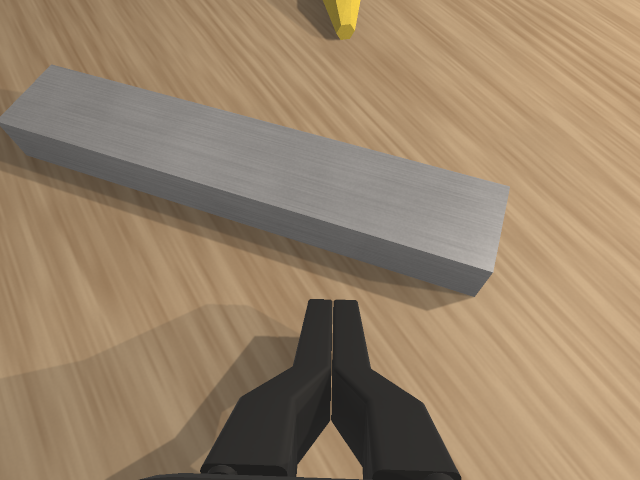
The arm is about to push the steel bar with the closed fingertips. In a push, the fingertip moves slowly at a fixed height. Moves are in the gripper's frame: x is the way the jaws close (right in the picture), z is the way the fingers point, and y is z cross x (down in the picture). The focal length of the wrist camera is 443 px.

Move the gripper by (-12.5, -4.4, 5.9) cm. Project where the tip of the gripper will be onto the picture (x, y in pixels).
(18, 136)

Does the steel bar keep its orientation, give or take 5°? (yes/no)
yes

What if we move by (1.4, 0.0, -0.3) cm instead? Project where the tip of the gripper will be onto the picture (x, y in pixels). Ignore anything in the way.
(378, 333)

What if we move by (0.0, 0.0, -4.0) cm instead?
(330, 432)
